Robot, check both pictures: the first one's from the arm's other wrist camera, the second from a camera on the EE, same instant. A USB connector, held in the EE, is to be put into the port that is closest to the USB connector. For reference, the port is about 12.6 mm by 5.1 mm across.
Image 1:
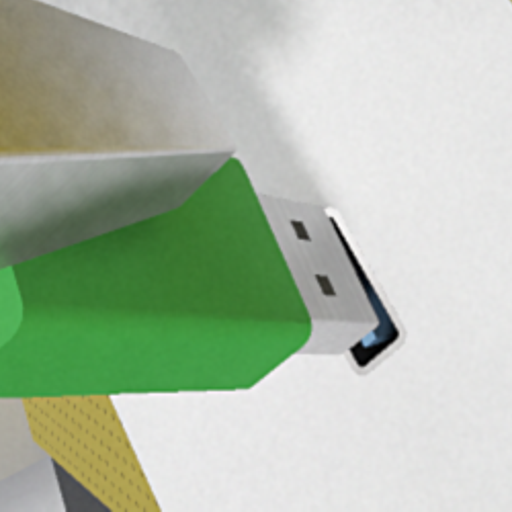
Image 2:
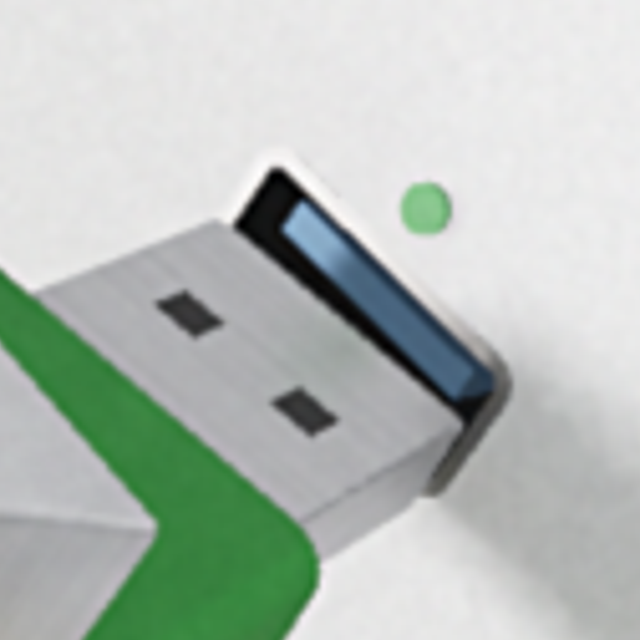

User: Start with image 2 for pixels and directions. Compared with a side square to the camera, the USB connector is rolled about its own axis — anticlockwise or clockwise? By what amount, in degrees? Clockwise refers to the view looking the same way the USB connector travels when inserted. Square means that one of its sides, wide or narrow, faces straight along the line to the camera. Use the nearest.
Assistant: 27° anticlockwise
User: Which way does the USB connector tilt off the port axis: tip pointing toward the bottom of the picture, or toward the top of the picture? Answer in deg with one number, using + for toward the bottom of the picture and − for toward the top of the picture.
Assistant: -11
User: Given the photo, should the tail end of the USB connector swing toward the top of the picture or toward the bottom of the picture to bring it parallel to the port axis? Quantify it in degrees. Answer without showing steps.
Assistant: 11° up
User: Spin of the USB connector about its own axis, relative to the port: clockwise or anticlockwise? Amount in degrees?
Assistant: 0°
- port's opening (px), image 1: (345, 290)
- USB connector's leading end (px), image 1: (332, 278)
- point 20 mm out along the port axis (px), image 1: (181, 329)
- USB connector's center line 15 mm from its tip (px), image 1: (216, 265)
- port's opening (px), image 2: (351, 320)
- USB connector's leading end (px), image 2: (314, 362)
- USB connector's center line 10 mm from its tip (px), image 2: (137, 452)
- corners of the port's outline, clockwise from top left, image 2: (276, 156), (503, 381), (427, 487), (205, 261)
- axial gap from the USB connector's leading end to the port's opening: 0.0023 m
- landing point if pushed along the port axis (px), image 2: (353, 354)
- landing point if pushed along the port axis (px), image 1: (348, 275)
